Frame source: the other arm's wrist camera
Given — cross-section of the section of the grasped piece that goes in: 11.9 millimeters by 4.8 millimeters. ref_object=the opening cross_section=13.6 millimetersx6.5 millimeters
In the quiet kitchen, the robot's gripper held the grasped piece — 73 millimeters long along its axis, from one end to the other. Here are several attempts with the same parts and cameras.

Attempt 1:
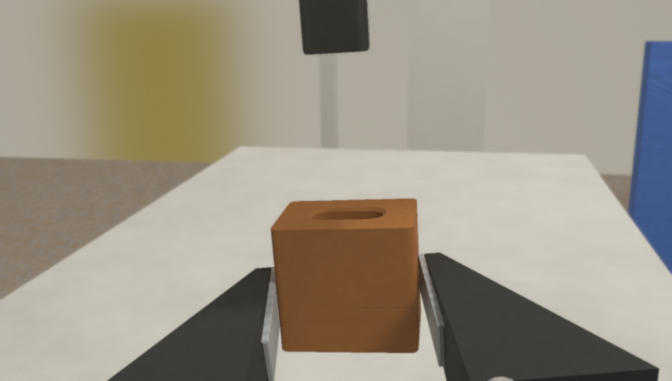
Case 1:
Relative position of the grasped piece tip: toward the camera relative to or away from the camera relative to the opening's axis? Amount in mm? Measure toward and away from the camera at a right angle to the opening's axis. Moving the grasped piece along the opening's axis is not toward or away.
0.0 mm

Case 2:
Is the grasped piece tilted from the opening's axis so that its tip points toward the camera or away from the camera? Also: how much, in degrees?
0 deg
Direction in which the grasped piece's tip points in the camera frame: [0.07, 0.97, 0.25]

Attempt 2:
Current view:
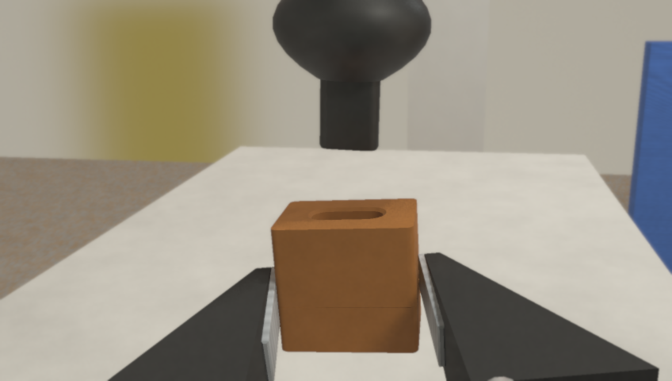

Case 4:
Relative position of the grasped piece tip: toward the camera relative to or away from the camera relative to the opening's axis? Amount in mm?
12.0 mm away

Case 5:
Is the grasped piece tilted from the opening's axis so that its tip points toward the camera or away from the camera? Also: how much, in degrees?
1 deg away
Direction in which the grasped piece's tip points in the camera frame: [-0.02, 0.96, 0.27]

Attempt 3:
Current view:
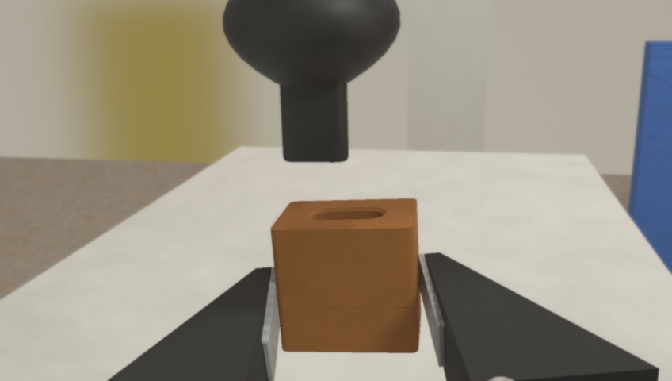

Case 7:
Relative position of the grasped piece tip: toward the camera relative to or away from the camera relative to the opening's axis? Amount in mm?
2.7 mm toward

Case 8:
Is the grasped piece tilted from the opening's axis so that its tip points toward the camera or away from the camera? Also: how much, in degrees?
0 deg
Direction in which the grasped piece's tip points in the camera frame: [0.03, 0.97, 0.26]

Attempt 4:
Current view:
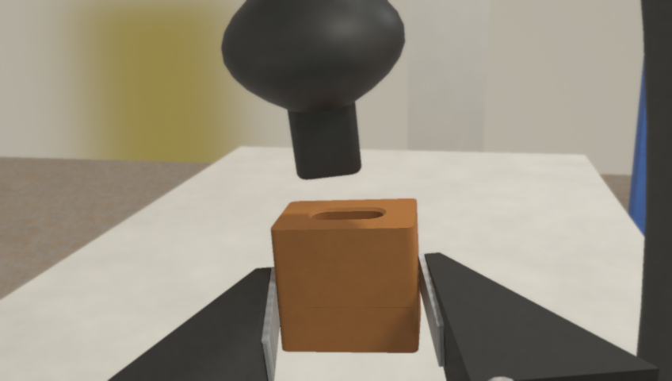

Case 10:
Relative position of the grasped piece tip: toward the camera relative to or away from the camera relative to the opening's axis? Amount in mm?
1.8 mm toward

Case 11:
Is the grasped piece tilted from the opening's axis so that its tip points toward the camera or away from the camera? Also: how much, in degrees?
13 deg away
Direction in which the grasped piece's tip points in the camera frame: [0.11, 0.88, 0.46]

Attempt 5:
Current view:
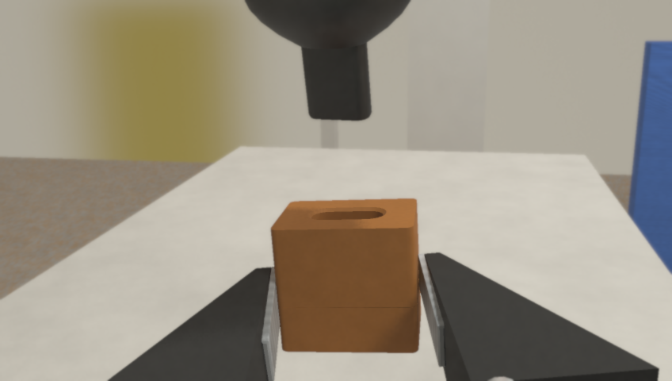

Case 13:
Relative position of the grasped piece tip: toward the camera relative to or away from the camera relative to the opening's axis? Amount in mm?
1.6 mm away

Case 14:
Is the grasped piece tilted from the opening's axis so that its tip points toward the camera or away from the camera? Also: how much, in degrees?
11 deg away
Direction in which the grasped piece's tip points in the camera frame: [0.09, 0.90, 0.44]

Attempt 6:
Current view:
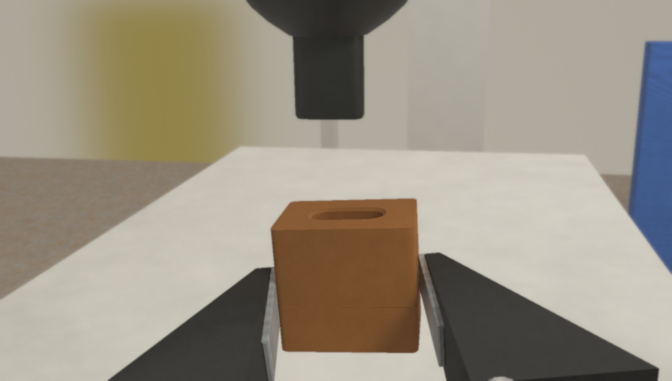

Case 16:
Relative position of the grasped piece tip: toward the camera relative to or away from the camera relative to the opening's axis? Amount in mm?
6.6 mm toward

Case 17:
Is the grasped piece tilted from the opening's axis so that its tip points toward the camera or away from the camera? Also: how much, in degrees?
1 deg away
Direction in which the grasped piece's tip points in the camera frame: [0.02, 0.96, 0.28]

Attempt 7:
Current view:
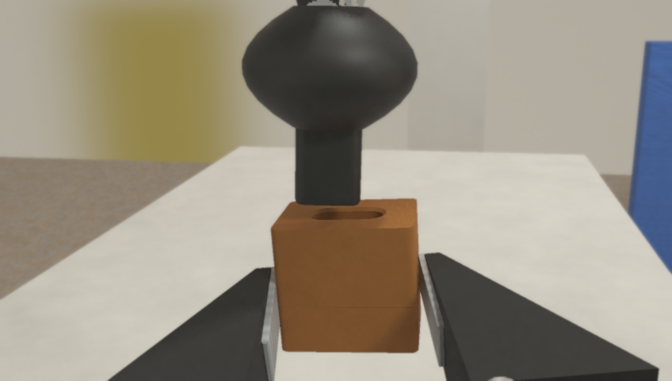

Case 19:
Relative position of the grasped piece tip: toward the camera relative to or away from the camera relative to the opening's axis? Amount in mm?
3.5 mm toward

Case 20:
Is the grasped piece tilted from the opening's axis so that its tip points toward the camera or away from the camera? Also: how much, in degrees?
1 deg toward
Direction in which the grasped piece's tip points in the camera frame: [-0.02, 0.97, 0.23]
